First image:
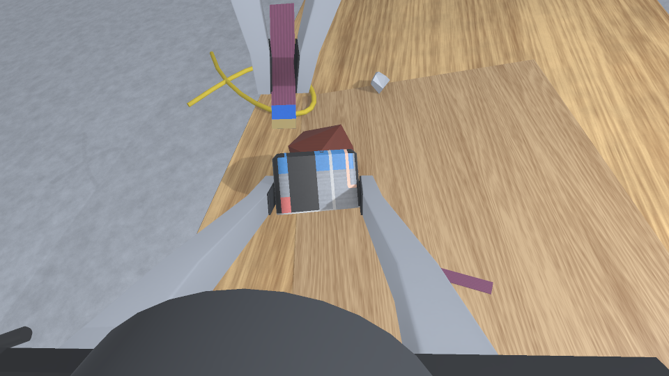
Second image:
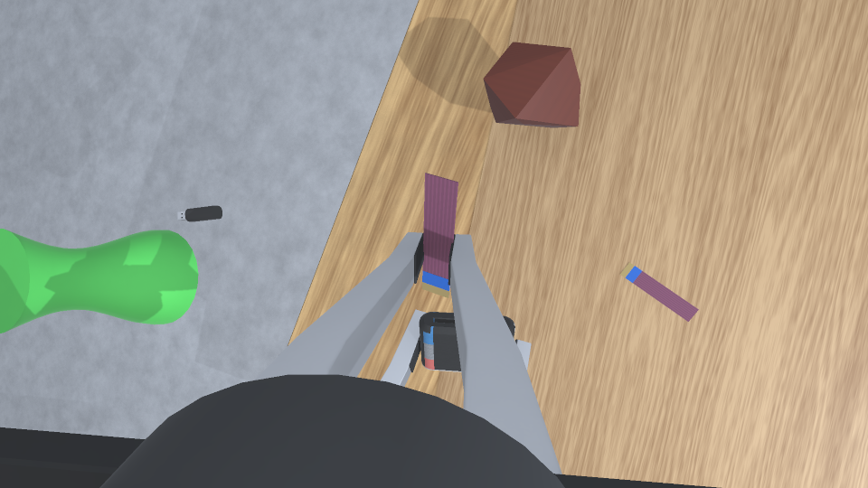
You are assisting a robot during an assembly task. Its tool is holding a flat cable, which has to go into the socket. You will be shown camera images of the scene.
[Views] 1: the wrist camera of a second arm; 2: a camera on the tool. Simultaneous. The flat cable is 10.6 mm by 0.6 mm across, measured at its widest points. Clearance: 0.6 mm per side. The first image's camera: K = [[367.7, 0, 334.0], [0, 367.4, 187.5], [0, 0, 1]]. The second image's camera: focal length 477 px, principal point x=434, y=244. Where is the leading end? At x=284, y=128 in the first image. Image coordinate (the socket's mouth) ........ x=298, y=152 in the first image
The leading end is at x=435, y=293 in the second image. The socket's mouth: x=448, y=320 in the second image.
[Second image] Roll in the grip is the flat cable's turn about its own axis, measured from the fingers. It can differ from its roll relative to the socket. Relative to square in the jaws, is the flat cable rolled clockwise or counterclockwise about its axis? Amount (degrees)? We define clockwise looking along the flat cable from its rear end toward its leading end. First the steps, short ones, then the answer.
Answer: Across its leading end, its midline runs from x=422, y=288 to x=448, y=297
Square in the fingers, that would run from x=421, y=291 to x=449, y=294
So it's rolled about 18° clockwise
Answer: clockwise, 18°

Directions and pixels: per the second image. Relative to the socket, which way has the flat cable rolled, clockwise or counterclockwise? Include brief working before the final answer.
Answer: Across its leading end, its midline runs from x=422, y=288 to x=448, y=297
Matched to the socket, that would run from x=421, y=291 to x=449, y=294
So it's rolled about 18° clockwise
Answer: clockwise

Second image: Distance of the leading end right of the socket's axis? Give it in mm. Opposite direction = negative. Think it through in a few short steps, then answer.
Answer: Leading end at x=435, y=293, socket at x=448, y=320
Gap along the axis ≈ 11.2 mm
Pushed straight in, it lands at x=436, y=313
Its miss has a component of 12.5 px left
Scale that way ≈ 2.62 px/mm
Offset = 12.5 / 2.62 = 4.8 mm
Answer: -4.8

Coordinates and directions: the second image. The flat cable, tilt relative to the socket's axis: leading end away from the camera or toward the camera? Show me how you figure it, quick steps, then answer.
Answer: Leading end at x=435, y=293
50 mm back along its center line: x=441, y=184
If it were straight, that would be at x=432, y=178
The difference has a component of 5.6 px toward the camera
At about 1.83 px/mm, that's 5.6 / 1.83 = 3.1 mm
Its rear end leans asin(3.1 / 50) = 4° that way, so its leading end points away from the camera
Answer: away

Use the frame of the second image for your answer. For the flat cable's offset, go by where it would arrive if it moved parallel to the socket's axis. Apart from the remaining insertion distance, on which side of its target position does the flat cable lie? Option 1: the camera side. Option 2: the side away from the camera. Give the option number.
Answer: 2
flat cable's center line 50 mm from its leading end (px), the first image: x=281, y=10
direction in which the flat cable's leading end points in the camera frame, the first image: [0.01, 1.00, 0.05]
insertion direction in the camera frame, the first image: [0.08, 1.00, 0.01]
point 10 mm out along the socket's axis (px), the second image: x=448, y=302
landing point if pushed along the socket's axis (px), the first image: x=286, y=154

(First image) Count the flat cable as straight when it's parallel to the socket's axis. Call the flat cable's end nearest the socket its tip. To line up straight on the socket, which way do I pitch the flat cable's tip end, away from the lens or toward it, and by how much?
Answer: Toward the lens, 3°
